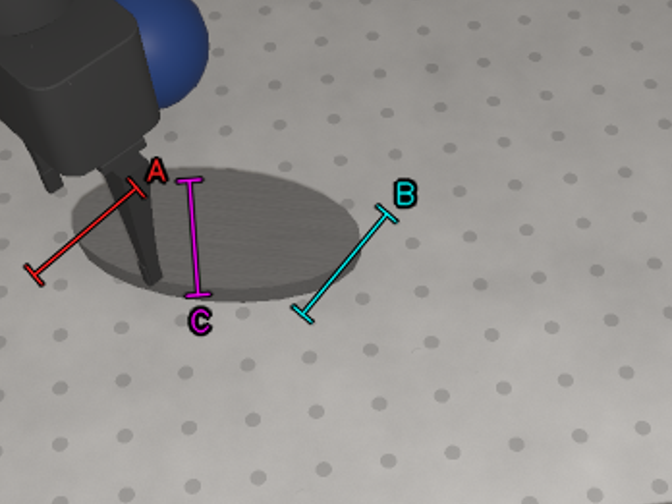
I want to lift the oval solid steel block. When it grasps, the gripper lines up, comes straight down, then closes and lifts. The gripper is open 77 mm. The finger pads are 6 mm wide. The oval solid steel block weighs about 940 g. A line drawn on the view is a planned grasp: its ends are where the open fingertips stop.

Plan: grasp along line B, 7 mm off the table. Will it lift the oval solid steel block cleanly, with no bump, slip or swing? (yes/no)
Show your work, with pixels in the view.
Open fingertips: (302, 314) and (386, 213)
Way in: clear.
The fingers overlap it by 6 mm from their tips.
They meet a corner or a slope.
That's too steep for friction to hold.
Answer: no
